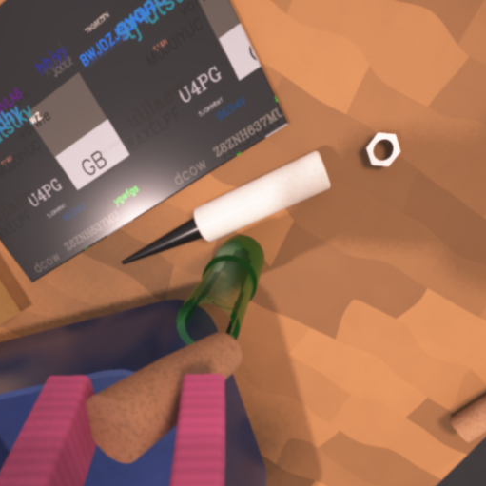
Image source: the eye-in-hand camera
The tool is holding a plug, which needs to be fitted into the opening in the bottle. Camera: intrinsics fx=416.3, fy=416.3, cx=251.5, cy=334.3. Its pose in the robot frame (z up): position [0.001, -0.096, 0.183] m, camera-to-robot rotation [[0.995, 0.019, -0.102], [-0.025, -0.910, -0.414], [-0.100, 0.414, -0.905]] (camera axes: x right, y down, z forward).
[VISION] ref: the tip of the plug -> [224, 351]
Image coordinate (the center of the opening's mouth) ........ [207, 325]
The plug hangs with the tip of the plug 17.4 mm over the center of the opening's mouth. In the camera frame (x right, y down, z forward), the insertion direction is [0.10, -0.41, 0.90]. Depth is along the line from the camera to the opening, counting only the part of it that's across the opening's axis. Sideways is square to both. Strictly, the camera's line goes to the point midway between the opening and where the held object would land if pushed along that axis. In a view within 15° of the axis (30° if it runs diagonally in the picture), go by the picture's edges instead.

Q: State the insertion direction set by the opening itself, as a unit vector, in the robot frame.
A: [0.00, 0.00, -1.00]
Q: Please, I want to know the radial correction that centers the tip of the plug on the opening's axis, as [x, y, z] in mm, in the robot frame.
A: [-8.2, 0.6, 0.0]
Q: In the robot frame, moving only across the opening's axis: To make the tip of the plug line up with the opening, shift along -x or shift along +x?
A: -x
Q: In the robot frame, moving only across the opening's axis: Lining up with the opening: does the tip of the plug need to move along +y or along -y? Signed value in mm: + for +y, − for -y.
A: +1
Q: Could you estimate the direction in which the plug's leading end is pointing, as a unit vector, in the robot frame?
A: [0.40, -0.03, -0.91]
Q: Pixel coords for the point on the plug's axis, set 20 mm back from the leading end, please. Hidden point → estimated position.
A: [180, 382]
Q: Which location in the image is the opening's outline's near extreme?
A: [216, 305]
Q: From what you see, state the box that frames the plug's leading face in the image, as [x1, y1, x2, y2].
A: [207, 332, 242, 371]
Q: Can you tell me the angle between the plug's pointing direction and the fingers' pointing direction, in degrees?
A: 35
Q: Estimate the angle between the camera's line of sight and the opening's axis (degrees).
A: 26
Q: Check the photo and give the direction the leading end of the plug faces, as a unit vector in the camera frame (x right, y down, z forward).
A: [0.49, -0.35, 0.80]
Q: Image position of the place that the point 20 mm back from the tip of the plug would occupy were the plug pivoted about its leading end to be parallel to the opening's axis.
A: [211, 388]
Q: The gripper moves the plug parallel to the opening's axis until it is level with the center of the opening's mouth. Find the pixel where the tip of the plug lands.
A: [232, 327]
